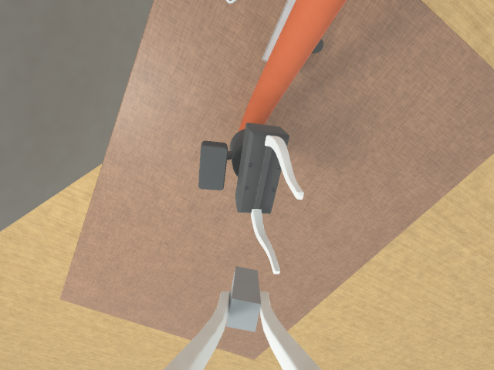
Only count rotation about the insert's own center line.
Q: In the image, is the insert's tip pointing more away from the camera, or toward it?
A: Away
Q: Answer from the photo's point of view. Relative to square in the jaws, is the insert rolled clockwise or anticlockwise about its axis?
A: Clockwise
